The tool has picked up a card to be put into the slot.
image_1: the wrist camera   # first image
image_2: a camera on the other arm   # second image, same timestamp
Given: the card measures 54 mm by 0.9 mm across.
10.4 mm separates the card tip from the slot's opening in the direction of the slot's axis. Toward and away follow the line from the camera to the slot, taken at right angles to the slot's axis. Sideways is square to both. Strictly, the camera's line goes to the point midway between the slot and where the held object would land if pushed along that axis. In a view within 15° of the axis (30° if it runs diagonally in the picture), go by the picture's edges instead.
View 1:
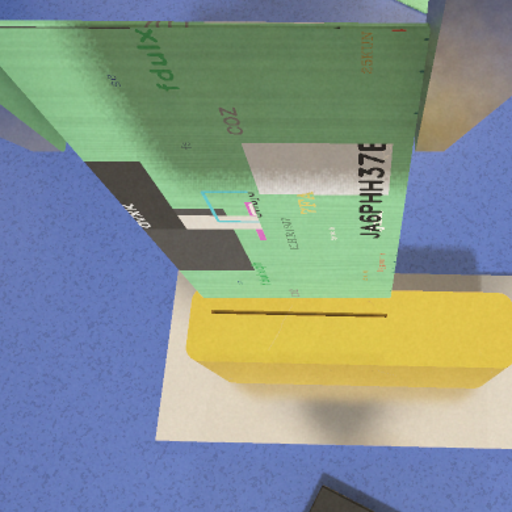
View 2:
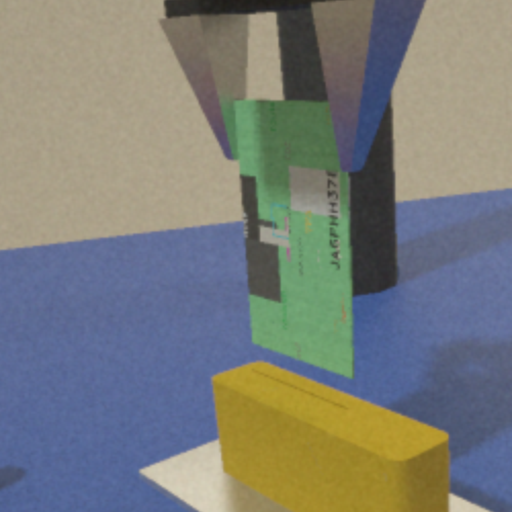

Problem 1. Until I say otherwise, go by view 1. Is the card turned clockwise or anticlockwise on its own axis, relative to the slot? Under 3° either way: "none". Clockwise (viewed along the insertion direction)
none

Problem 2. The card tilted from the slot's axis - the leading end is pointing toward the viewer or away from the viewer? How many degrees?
1° toward

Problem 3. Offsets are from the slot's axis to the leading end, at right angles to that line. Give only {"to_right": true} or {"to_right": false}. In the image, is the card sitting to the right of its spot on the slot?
{"to_right": true}

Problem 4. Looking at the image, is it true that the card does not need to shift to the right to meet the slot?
Yes

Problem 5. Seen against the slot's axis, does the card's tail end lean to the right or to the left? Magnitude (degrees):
1° right
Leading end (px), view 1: [297, 296]
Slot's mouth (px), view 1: [299, 313]
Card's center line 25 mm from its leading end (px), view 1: [283, 258]
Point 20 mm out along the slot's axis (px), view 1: [288, 290]
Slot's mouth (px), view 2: [297, 388]
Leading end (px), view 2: [300, 359]
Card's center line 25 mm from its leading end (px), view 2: [296, 290]
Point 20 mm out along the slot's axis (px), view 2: [293, 334]
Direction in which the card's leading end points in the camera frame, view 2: [0.02, 0.94, 0.35]
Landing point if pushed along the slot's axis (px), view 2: [302, 387]
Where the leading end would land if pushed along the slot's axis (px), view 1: [301, 308]
